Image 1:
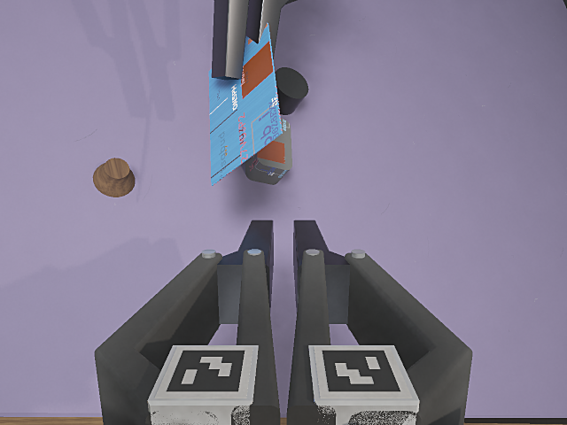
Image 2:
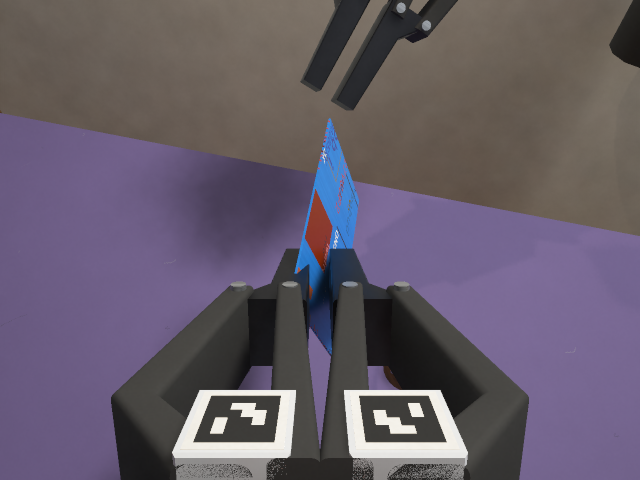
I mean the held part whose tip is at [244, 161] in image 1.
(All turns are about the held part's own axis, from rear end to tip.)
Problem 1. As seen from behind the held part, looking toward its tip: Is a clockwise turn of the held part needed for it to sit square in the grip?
Yes
